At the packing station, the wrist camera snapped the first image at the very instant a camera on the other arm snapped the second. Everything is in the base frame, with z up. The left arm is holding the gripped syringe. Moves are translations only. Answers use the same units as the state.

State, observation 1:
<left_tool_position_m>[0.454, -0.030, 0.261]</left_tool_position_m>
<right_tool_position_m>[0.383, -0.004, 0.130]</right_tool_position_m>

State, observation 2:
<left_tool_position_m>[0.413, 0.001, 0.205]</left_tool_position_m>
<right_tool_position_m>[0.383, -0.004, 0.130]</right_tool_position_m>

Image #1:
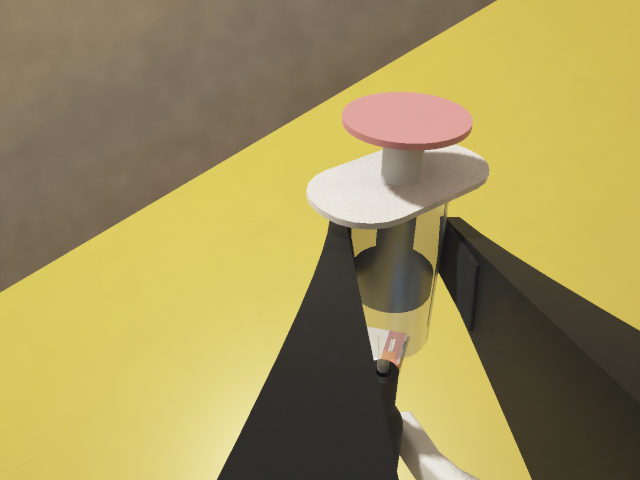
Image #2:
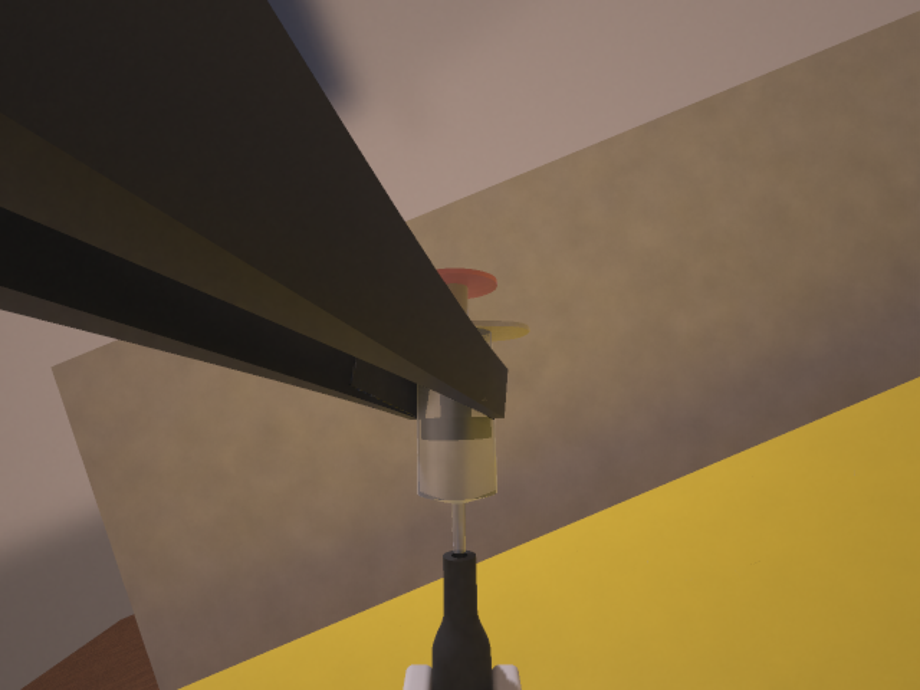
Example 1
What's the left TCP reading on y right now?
0.001
